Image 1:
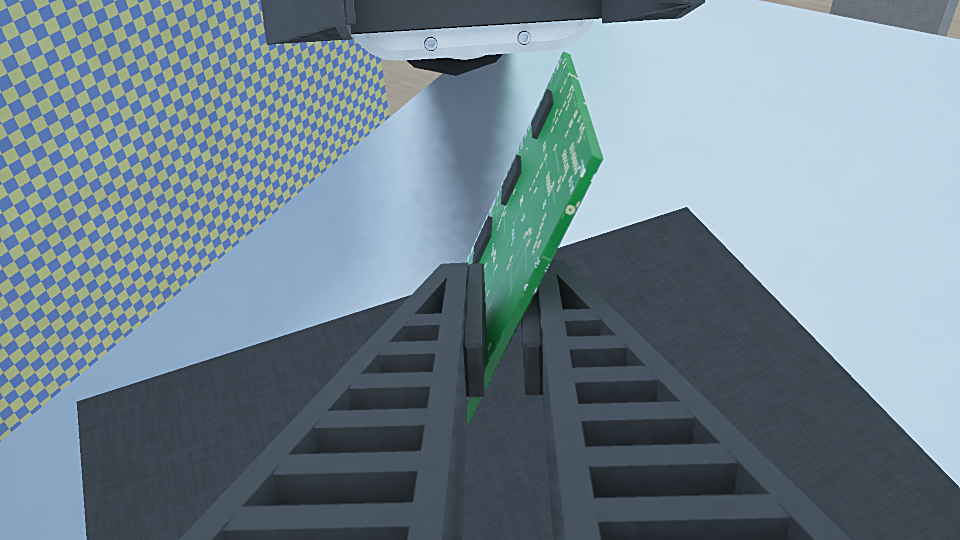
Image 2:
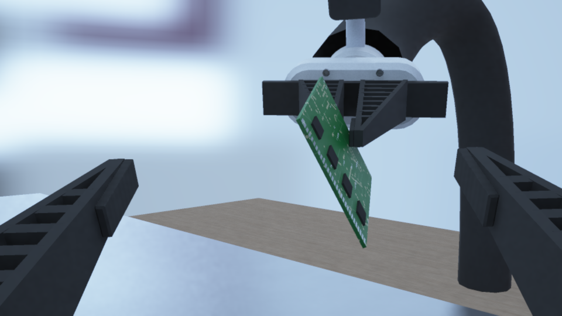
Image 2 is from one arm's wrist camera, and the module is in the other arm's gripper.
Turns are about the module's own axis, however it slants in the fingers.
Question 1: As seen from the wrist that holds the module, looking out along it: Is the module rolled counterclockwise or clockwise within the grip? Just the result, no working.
Clockwise

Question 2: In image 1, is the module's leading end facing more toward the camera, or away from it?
Away

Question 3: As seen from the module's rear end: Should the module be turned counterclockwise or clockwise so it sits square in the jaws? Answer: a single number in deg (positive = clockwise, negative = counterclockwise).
-26
